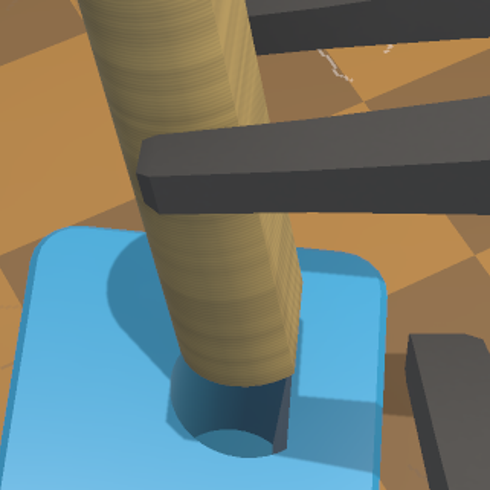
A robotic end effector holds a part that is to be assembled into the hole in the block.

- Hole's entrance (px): (246,388)
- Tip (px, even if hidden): (255,333)
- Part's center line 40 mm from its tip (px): (186,45)
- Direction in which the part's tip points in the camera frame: [0.22, 0.66, 0.72]

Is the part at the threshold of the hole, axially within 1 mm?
No
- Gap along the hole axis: 7.8 mm
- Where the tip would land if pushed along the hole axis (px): (250,366)

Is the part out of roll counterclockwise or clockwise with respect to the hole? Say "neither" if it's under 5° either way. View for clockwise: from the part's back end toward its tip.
neither

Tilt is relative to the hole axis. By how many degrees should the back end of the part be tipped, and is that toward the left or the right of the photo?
16.1°, toward the right.

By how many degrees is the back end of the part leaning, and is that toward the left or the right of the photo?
16.1°, toward the left.

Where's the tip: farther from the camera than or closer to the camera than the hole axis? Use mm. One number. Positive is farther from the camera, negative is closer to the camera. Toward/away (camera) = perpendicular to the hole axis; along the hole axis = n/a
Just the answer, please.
3.1

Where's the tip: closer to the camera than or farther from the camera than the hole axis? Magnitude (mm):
Farther, 3.1 mm

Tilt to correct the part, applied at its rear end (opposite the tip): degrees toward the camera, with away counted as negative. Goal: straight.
13.0°

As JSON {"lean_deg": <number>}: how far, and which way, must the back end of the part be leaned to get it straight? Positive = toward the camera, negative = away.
{"lean_deg": 13.0}
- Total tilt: 20.6°
